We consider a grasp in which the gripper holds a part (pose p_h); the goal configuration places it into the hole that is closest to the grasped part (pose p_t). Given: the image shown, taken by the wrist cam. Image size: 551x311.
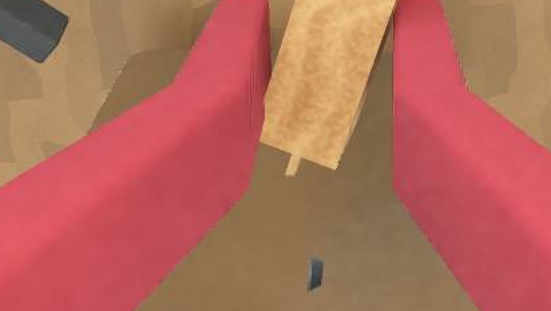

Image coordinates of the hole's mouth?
(315, 273)

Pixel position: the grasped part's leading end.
(294, 166)

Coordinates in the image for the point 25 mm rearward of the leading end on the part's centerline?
(346, 11)

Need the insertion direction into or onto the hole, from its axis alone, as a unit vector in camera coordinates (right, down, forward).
[-0.02, 0.91, 0.41]

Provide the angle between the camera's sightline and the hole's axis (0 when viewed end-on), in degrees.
53 deg

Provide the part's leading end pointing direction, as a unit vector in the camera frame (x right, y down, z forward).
[-0.31, 0.87, 0.38]

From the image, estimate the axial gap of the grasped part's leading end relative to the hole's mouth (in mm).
18.6 mm

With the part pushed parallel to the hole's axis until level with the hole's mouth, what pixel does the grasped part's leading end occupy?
(297, 273)

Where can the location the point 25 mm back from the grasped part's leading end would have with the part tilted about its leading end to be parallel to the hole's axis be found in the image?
(290, 3)

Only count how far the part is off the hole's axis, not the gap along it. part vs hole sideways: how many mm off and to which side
2.7 mm, left

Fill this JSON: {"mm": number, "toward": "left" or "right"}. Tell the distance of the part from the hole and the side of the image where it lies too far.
{"mm": 2.7, "toward": "left"}

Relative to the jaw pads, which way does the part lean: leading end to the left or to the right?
left

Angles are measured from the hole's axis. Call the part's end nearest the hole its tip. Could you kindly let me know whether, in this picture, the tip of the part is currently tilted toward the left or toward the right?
The tip is tilted toward the left.

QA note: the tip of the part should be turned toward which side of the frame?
Right

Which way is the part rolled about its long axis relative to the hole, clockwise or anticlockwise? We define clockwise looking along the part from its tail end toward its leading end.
clockwise

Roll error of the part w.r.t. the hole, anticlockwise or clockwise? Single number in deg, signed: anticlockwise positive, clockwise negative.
-10
